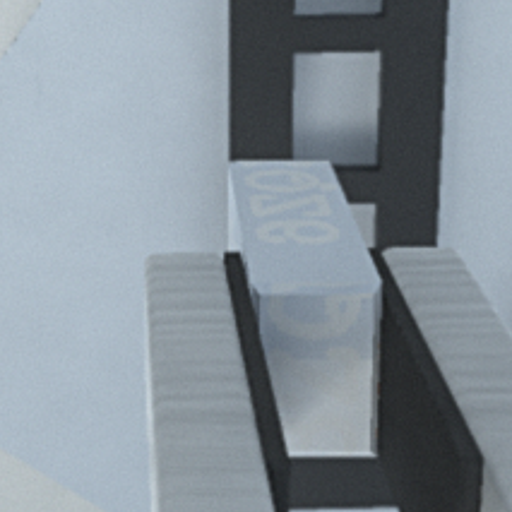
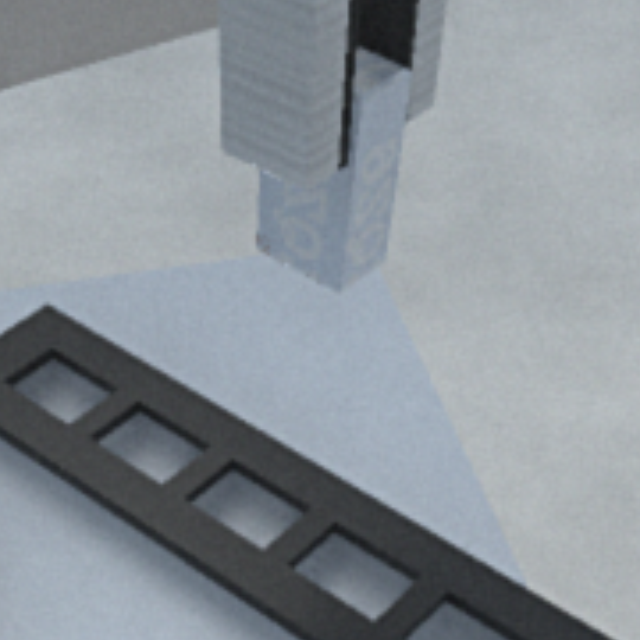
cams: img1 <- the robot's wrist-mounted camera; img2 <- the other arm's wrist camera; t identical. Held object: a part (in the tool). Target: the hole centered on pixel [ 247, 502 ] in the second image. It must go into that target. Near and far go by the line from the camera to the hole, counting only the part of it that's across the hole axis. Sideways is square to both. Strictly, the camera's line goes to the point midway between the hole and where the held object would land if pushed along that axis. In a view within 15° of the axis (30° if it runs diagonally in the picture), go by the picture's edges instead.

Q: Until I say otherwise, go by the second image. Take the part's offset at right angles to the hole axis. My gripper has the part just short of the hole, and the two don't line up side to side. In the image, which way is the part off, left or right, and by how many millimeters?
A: Right, 11.8 mm
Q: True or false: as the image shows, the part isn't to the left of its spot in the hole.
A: True
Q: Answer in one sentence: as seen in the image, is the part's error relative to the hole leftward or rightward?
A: Its error is rightward.
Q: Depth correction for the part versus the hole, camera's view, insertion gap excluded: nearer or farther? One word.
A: nearer
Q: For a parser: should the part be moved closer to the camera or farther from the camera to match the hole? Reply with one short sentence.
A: It should be moved closer to the camera.
